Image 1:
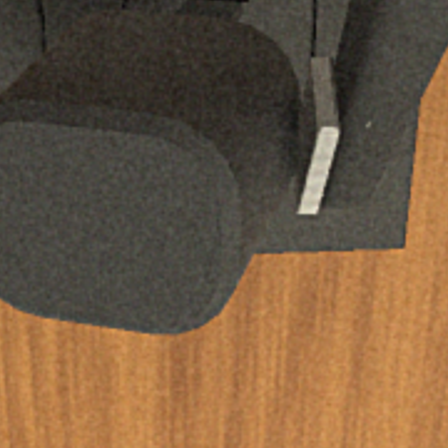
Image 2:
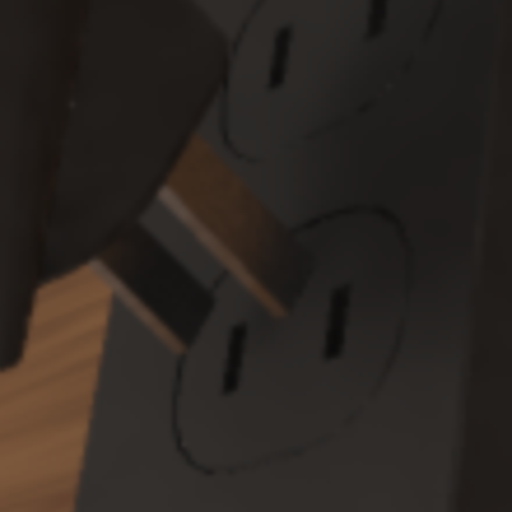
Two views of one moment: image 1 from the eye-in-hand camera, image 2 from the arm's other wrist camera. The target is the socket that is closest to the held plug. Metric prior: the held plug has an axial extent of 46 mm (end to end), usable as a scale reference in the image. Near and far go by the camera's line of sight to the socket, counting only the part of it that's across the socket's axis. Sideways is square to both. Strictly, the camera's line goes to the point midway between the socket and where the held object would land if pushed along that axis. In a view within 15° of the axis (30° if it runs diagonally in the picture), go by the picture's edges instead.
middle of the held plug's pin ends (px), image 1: (214, 60)
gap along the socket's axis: 4.6 mm
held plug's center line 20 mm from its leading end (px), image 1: (167, 123)
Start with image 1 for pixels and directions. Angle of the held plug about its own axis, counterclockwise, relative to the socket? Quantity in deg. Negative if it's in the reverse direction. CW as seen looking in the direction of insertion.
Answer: -1
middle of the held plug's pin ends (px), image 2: (247, 311)
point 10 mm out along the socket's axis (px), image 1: (226, 76)
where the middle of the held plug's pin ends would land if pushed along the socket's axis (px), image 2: (285, 331)
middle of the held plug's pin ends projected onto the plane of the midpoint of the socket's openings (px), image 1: (211, 47)
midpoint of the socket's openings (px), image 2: (284, 340)
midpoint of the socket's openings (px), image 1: (218, 47)
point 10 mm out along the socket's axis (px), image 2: (199, 295)
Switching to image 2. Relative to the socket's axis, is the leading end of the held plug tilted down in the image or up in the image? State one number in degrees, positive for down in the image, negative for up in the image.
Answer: 16
